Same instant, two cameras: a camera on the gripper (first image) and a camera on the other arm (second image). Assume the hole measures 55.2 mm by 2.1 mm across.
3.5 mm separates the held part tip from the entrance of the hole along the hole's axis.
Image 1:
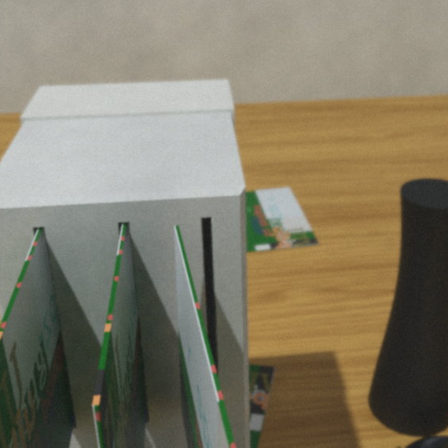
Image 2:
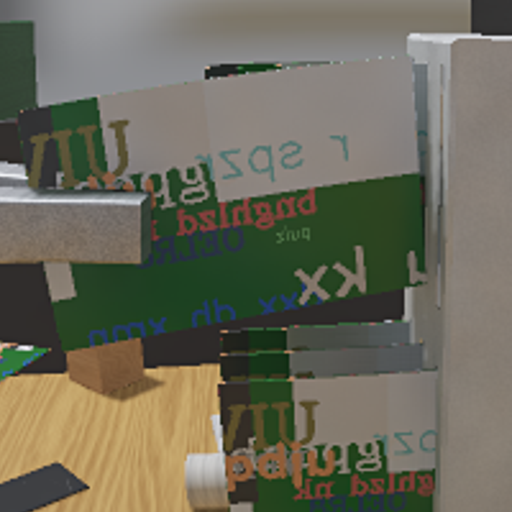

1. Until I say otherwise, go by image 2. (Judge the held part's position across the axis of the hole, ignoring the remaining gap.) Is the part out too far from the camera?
Yes

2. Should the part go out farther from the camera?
No

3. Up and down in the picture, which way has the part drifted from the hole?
Up

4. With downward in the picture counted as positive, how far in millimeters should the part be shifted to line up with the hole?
+3.9 mm

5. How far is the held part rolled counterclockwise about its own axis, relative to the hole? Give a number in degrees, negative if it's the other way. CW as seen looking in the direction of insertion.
-1

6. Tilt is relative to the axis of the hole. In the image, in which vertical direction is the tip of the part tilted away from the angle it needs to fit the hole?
Up

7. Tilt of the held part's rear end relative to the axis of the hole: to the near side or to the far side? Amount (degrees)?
7 deg to the near side
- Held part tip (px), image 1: [180, 326]
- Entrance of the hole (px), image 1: [211, 324]
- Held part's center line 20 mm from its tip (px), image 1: [194, 395]
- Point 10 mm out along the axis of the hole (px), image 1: [213, 353]
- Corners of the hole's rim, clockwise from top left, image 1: [201, 219], [211, 218], [219, 414], [211, 415]
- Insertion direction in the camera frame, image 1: [-0.12, -0.41, 0.91]
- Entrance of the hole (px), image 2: [440, 189]
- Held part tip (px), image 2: [419, 172]
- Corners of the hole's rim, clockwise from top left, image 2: [441, 66], [443, 67], [438, 307], [436, 304]
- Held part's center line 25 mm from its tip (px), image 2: [311, 188]
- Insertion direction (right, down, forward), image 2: [0.98, -0.05, 0.20]
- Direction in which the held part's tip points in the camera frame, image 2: [0.94, -0.19, 0.29]
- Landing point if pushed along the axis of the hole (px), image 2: [434, 172]
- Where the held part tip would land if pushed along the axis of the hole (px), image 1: [180, 316]
